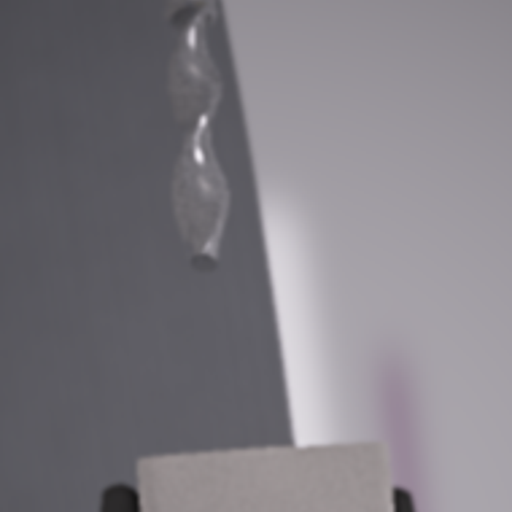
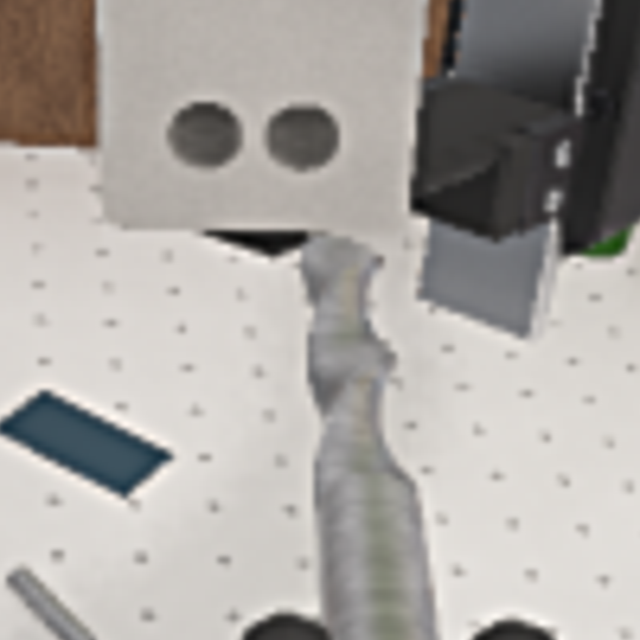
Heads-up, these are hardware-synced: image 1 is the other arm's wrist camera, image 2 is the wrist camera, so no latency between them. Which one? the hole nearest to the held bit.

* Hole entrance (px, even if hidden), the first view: (223, 457)
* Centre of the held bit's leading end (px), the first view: (204, 263)
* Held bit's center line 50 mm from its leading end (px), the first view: (190, 9)
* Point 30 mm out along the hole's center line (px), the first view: (204, 263)
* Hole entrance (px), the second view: (302, 138)
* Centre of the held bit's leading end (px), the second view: (342, 255)
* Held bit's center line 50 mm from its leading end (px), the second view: (369, 528)
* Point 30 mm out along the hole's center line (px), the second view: (311, 254)
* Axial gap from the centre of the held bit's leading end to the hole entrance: 28.9 mm
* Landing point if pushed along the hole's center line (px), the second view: (329, 142)
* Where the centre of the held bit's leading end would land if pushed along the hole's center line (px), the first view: (222, 455)

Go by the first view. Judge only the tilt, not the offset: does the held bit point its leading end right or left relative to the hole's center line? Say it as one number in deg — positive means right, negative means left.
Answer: -3

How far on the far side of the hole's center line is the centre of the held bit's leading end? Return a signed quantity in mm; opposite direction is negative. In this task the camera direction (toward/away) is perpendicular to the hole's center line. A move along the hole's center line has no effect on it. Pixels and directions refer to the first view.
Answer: -3.2

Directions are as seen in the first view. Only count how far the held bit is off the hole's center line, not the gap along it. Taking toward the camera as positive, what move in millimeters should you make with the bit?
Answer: -3.2 mm

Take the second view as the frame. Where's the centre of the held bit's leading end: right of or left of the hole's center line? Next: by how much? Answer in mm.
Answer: Right, 3.1 mm

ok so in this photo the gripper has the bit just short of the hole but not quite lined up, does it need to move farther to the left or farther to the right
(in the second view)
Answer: farther to the left
